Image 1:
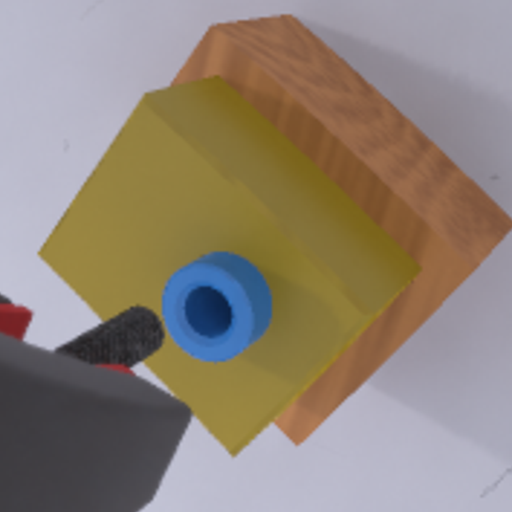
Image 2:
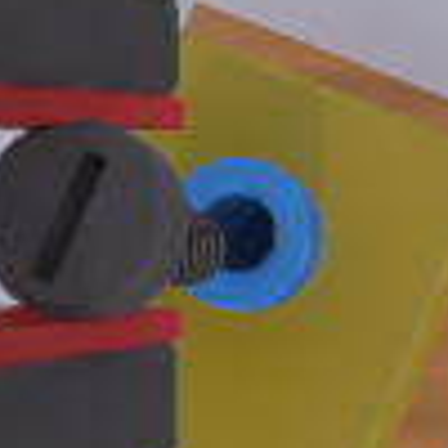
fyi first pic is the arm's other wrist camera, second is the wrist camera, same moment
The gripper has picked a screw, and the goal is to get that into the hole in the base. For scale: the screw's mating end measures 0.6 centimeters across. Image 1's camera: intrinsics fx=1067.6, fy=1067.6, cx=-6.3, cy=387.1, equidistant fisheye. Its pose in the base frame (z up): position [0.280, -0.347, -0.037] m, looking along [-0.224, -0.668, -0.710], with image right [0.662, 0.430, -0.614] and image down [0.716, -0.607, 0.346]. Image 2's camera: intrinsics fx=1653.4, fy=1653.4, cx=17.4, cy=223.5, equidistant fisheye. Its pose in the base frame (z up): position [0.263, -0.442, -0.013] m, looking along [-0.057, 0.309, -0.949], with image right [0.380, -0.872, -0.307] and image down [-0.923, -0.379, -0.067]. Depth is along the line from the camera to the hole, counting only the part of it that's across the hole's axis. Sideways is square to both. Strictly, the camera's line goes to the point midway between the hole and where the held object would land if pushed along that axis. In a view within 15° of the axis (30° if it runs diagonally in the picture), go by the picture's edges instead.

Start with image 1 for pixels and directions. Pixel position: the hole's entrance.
(204, 314)
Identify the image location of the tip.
(143, 329)
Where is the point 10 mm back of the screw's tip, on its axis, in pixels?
(95, 358)
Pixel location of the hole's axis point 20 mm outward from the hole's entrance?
(119, 368)
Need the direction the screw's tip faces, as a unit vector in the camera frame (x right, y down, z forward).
[0.61, -0.35, 0.71]
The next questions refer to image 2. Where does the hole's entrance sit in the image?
(234, 232)
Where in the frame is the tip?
(188, 247)
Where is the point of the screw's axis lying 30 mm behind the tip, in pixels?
(79, 219)
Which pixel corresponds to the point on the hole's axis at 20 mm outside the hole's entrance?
(183, 214)
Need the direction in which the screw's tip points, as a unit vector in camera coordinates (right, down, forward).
[0.31, 0.07, 0.95]
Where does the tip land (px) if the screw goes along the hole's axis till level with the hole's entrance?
(219, 255)
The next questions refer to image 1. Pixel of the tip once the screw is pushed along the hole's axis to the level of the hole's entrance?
(194, 299)
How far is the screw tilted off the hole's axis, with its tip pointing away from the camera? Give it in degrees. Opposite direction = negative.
0
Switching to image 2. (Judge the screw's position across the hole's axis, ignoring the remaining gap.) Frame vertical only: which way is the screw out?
Toward the bottom
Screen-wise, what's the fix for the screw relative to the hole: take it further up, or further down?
Take it further up on the screen.
